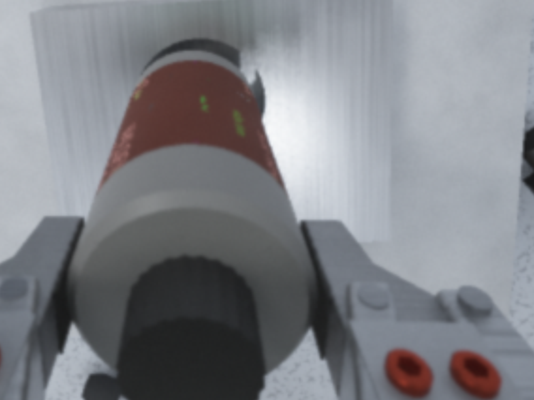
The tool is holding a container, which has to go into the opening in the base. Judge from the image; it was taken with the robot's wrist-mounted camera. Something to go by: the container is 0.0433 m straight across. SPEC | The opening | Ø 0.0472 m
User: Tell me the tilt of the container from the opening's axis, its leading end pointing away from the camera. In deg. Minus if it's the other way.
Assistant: -4
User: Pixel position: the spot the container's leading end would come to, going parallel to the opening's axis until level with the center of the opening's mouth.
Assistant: (193, 102)
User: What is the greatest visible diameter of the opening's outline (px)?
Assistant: 131 px
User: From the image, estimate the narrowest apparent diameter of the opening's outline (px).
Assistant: 123 px
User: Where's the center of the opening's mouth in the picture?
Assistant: (200, 102)
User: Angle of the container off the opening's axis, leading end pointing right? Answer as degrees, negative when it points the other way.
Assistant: -2
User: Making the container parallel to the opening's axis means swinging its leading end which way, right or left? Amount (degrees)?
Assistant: right, 2 deg
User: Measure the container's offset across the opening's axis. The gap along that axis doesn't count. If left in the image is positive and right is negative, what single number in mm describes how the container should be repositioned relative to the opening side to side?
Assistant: -2.4 mm
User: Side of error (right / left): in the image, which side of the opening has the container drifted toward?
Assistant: Left
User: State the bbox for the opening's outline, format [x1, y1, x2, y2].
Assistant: [135, 38, 265, 162]
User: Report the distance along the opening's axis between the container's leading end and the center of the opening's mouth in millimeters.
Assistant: 6.3 mm
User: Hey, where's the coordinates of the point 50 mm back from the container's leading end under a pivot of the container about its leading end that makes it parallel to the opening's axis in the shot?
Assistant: (185, 177)
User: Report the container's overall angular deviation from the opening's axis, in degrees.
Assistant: 4 deg
